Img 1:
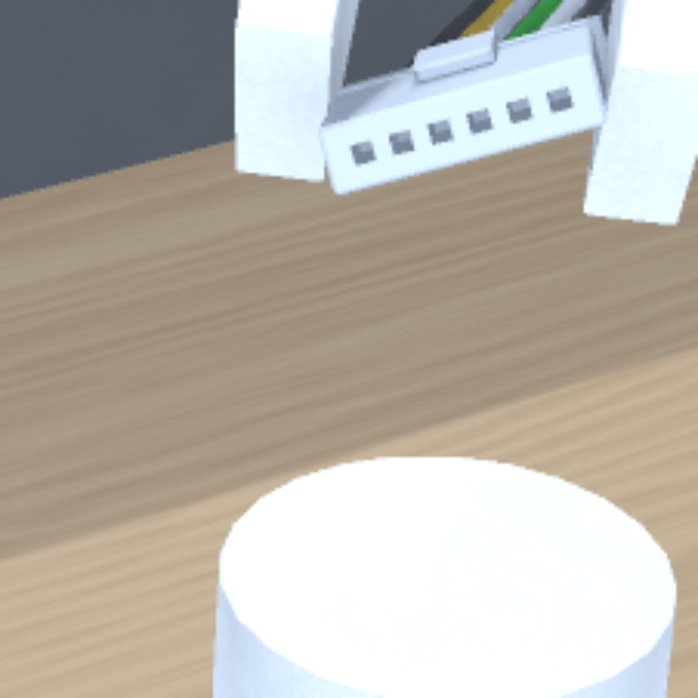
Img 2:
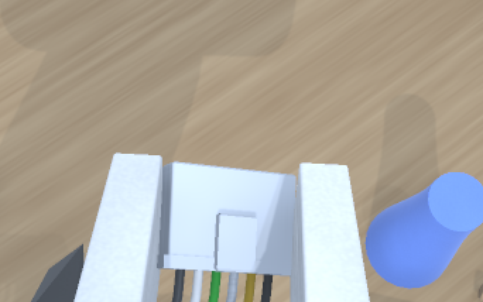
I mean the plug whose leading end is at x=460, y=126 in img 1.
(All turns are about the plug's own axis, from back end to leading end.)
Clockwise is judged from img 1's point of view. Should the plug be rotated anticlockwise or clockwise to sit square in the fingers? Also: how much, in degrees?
Clockwise, 22.5°
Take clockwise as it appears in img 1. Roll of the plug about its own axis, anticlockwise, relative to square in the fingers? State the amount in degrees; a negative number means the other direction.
22.5
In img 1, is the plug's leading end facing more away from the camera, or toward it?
Toward
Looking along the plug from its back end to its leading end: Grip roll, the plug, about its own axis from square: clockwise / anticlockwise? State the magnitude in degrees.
Clockwise, 22.5°
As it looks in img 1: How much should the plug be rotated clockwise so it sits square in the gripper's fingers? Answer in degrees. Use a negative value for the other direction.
22.5
